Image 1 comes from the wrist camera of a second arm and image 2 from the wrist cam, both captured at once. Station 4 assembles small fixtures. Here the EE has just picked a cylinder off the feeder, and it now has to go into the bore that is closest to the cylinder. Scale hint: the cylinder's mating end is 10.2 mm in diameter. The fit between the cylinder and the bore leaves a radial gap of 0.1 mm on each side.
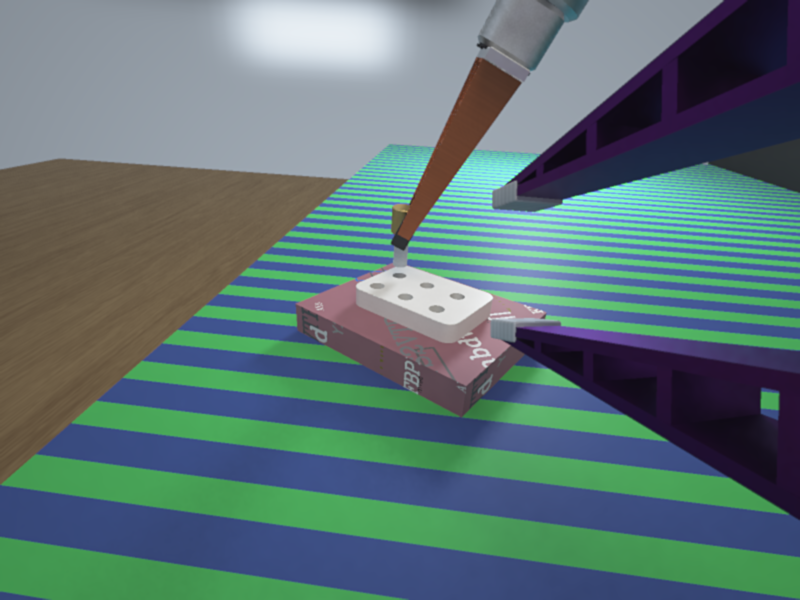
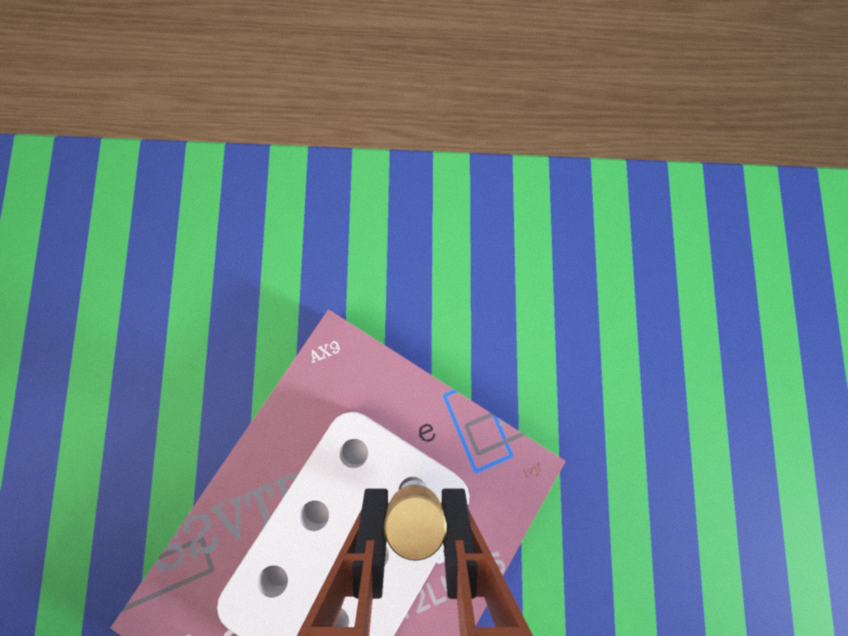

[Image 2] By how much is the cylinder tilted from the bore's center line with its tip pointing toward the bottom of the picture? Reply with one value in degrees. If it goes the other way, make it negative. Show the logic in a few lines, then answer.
Tip at [413, 495]
30 mm back along its center line: [414, 516]
If it were straight, that would be at [419, 513]
The difference has a component of 2.6 px toward the bottom of the picture
At about 3.73 px/mm, that's 2.6 / 3.73 = 0.7 mm
Its rear end leans asin(0.7 / 30) = 1° that way, so its tip points toward the top of the picture
So: -1
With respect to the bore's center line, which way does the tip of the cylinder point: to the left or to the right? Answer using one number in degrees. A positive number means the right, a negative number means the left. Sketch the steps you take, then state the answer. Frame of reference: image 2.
Tip at [413, 495]
30 mm back along its center line: [414, 516]
If it were straight, that would be at [419, 513]
The difference has a component of 5.0 px to the left
At about 3.53 px/mm, that's 5.0 / 3.53 = 1.4 mm
Its rear end leans asin(1.4 / 30) = 3° that way, so its tip points to the right
So: 3
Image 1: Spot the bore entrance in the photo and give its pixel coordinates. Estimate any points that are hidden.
[399, 275]
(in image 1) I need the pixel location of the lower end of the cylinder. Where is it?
[399, 264]
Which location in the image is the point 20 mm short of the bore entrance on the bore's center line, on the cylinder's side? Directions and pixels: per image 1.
[400, 249]
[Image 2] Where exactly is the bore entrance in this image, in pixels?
[412, 491]
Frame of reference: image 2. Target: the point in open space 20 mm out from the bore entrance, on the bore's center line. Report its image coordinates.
[415, 501]
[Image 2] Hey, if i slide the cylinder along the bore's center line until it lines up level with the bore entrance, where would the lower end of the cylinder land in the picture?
[412, 491]
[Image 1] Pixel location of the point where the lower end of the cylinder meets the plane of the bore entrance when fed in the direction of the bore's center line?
[399, 275]
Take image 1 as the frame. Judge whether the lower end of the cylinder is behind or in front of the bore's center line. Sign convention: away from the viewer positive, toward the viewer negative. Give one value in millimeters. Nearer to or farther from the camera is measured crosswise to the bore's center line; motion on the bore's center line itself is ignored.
0.0
